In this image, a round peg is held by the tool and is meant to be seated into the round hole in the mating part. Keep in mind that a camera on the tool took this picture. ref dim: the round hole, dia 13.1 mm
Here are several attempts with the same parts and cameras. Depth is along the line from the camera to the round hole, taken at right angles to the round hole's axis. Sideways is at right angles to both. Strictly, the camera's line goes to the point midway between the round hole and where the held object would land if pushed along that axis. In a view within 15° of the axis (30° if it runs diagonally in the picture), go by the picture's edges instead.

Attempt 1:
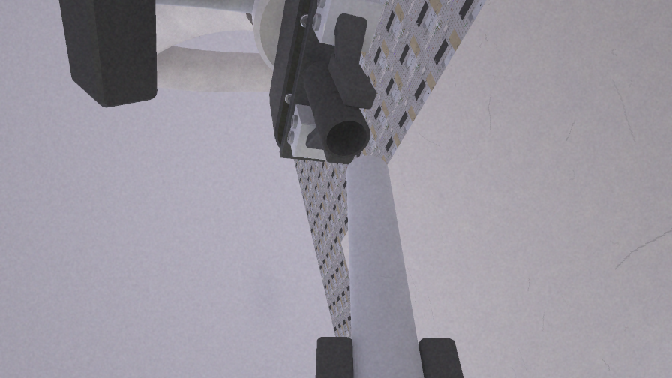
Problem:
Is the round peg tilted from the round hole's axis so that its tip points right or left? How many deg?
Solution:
right, 10.7°
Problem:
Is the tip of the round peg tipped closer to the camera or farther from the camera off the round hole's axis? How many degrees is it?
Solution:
farther, 4.6°
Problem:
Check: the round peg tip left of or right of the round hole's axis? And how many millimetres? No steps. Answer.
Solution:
right, 1.9 mm
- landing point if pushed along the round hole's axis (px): [356, 147]

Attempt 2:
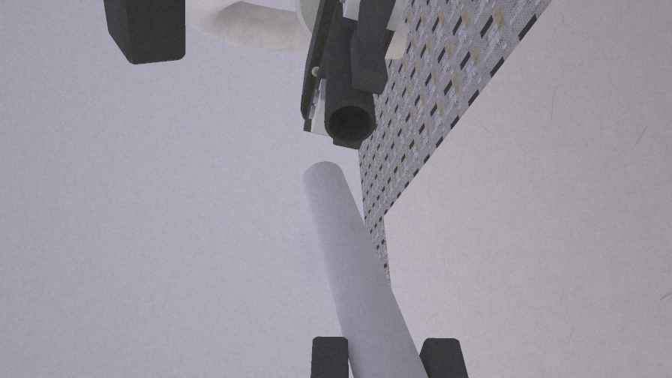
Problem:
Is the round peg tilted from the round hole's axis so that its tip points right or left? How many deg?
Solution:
left, 13.3°
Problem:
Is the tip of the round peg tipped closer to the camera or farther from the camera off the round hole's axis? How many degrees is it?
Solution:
farther, 6.9°
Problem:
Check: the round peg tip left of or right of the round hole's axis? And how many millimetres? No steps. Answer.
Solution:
left, 8.2 mm
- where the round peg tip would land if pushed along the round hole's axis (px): [323, 151]

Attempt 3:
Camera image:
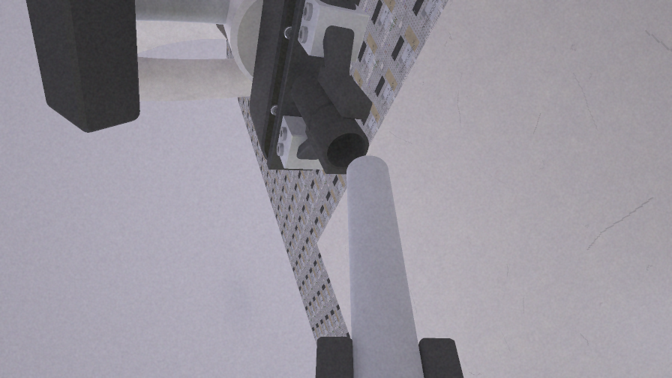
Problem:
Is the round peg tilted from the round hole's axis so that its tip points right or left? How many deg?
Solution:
right, 15.9°
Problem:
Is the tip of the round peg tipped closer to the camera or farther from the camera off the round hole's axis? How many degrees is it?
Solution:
farther, 9.1°
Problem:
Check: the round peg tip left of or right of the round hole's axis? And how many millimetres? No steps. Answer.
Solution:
right, 2.0 mm
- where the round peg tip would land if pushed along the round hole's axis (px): [353, 149]

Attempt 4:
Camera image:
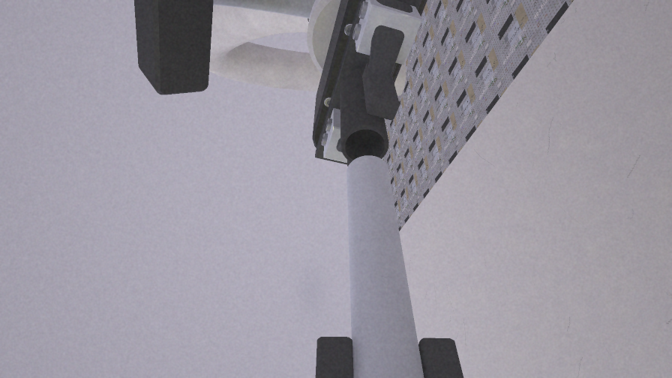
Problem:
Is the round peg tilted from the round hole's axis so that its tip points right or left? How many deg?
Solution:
0.0°
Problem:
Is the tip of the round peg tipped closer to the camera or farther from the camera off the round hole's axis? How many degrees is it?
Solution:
0.0°
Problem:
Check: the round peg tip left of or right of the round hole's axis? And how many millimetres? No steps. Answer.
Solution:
0.0 mm
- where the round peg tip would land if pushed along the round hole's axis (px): [364, 146]

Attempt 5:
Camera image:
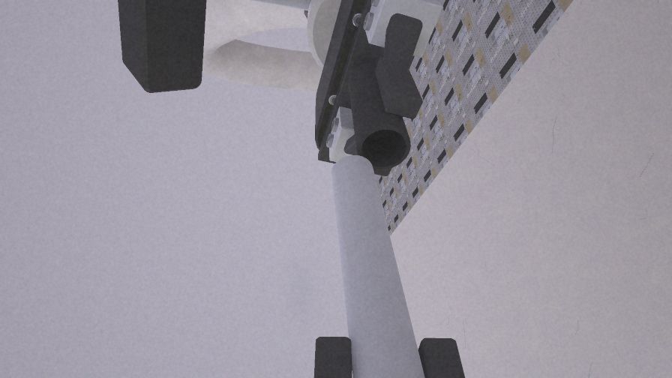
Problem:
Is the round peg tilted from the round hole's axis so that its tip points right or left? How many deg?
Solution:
left, 2.5°
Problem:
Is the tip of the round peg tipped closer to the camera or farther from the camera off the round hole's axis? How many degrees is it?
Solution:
closer, 0.6°
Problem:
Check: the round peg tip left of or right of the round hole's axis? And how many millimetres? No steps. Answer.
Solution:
left, 10.3 mm
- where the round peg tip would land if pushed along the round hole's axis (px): [351, 168]

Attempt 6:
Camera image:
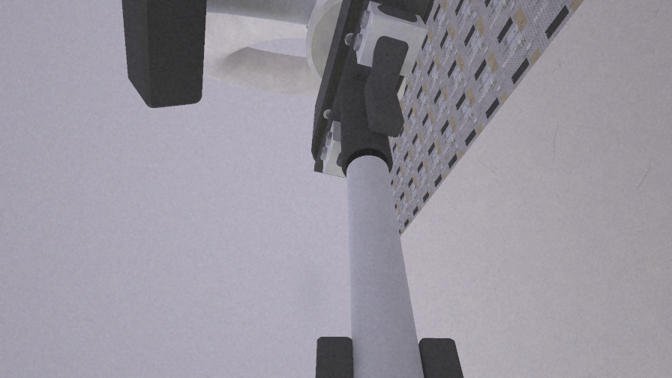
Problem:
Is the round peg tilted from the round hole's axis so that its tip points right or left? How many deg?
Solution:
right, 0.2°
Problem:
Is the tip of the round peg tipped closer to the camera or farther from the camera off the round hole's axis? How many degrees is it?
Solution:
closer, 0.3°
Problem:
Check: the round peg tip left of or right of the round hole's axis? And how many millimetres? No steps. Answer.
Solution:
left, 0.1 mm
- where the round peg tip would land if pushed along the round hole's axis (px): [366, 166]

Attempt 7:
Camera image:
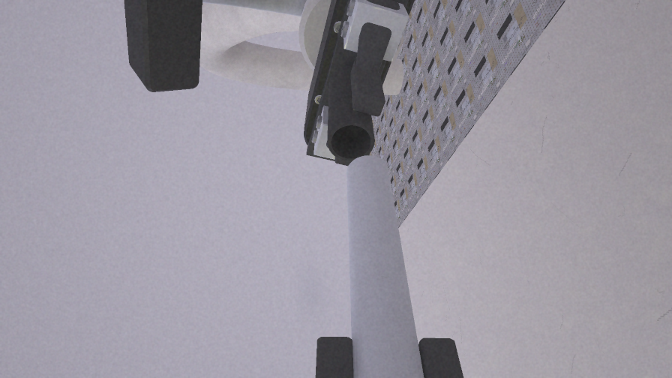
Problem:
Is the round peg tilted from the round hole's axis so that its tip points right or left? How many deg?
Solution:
0.0°
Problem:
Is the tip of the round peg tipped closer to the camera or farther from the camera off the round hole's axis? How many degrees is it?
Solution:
0.0°
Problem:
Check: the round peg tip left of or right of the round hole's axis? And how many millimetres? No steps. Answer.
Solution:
right, 4.4 mm
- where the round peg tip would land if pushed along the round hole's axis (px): [364, 143]

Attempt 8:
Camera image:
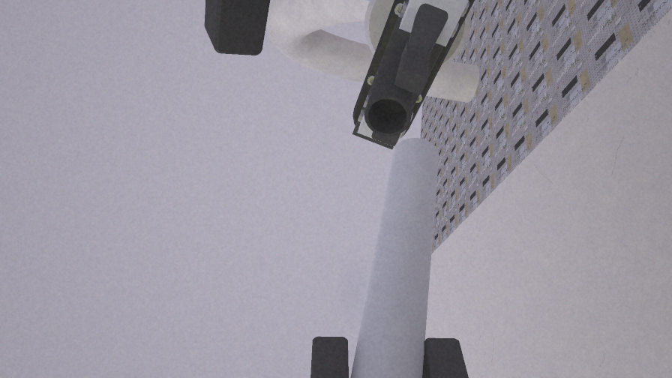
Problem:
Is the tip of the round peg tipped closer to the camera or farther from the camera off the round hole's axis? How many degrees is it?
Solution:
closer, 8.8°
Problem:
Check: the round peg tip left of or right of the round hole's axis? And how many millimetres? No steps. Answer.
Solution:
right, 10.6 mm
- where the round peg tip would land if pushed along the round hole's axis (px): [420, 114]
